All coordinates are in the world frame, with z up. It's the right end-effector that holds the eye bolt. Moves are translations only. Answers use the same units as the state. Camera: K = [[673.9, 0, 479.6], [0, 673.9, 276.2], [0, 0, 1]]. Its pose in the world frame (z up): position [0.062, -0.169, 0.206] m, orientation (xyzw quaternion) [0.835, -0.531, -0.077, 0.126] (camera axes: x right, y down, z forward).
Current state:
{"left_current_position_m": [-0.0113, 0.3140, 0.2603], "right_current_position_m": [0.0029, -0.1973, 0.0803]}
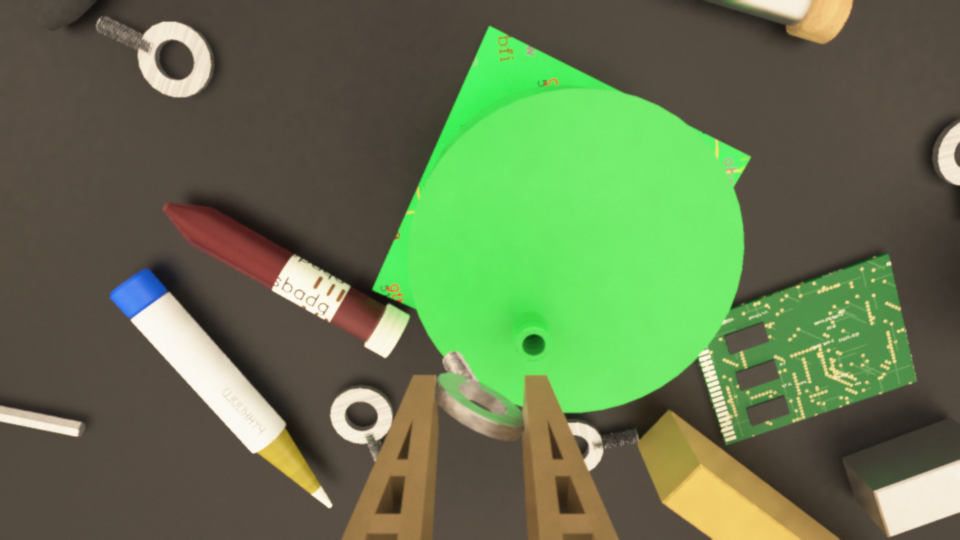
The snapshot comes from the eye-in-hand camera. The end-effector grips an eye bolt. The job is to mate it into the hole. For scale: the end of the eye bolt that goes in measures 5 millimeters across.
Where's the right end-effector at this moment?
[0.0029, -0.1973, 0.0803]
